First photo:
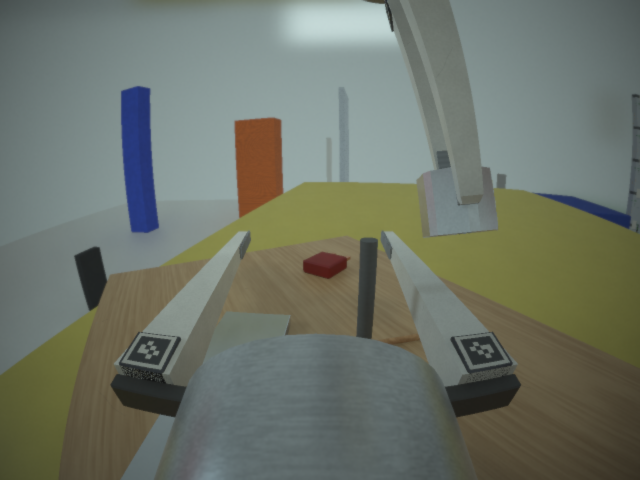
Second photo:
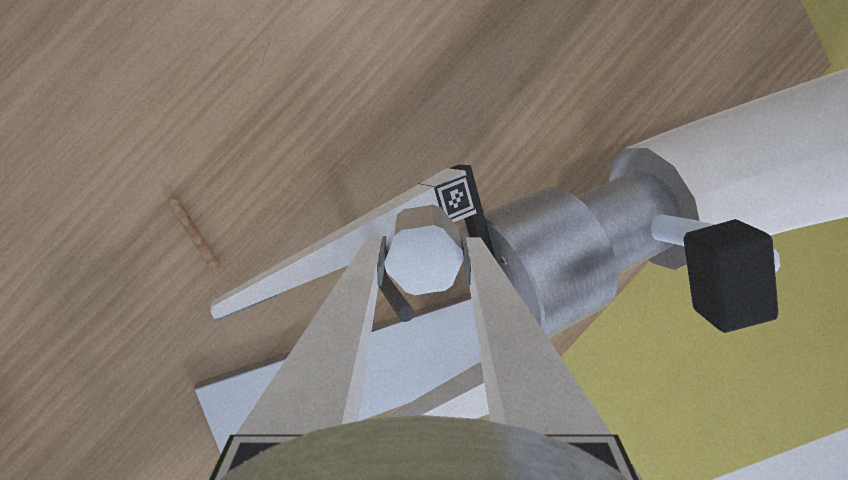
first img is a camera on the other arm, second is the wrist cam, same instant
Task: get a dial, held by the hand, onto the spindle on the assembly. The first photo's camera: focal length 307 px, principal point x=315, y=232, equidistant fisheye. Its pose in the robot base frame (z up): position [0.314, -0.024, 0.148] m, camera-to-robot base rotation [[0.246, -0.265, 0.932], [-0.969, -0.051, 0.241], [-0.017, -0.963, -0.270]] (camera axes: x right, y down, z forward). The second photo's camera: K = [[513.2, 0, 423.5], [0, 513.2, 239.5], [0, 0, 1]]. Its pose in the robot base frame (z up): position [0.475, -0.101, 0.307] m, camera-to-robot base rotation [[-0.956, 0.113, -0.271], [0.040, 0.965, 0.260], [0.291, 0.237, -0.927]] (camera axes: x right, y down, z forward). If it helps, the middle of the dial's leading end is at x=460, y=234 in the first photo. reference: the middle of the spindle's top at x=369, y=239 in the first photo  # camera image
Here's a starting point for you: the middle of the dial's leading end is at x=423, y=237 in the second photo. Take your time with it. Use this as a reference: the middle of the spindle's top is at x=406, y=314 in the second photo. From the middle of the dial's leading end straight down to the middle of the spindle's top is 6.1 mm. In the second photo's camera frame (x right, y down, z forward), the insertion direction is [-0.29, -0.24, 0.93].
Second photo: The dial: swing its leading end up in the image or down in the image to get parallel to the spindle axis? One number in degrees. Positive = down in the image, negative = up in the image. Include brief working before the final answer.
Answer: Leading end at x=423, y=237
20 mm back along its center line: x=423, y=259
If it were straight, that would be at x=440, y=250
The difference has a component of 8.5 px down in the image
At about 2.7 px/mm, that's 8.5 / 2.7 = 3.1 mm
Its back end leans asin(3.1 / 20) = 9° that way, so its leading end points up in the image
Answer: 9

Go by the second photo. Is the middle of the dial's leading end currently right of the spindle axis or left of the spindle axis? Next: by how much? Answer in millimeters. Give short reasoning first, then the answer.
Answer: Leading end at x=423, y=237, spindle at x=406, y=314
Gap along the axis ≈ 6.1 mm
Pushed straight on, it lands at x=419, y=233
Its miss has a component of 13.8 px right
Scale that way ≈ 2.36 px/mm
Offset = 13.8 / 2.36 = 5.8 mm
Answer: right, 5.8 mm

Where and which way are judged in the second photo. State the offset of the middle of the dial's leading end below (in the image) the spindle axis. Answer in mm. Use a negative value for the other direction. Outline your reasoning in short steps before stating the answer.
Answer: Leading end at x=423, y=237, spindle at x=406, y=314
Gap along the axis ≈ 6.1 mm
Pushed straight on, it lands at x=419, y=233
Its miss has a component of 79.0 px up in the image
Scale that way ≈ 2.32 px/mm
Offset = 79.0 / 2.32 = 34.1 mm
Answer: -34.1
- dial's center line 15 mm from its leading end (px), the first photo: x=455, y=192
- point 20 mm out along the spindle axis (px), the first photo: x=370, y=188
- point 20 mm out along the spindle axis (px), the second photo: x=419, y=333
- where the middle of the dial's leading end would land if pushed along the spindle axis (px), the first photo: x=458, y=250
